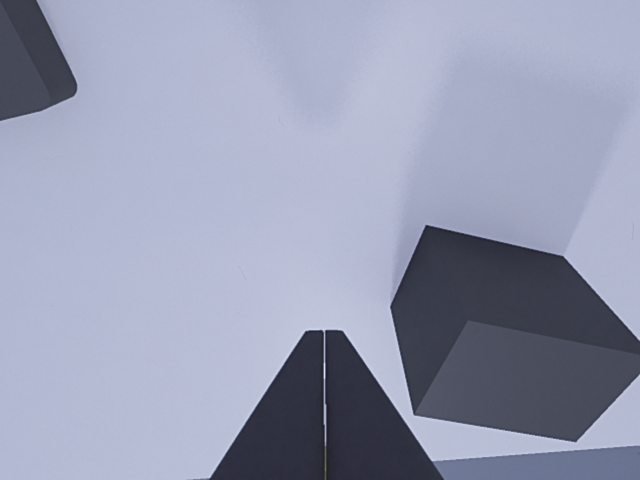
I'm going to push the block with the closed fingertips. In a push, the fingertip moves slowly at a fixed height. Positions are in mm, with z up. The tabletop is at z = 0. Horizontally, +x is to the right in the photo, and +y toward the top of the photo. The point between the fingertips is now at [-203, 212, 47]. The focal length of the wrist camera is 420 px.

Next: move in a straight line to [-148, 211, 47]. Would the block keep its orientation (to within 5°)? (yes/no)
no

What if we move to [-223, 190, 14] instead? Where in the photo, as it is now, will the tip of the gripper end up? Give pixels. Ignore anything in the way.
[273, 316]

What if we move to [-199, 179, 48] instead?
[334, 404]

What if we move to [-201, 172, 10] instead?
[326, 340]

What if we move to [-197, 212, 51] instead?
[342, 342]

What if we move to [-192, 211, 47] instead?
[358, 336]

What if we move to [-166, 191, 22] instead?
[415, 326]

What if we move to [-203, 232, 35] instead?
[324, 258]
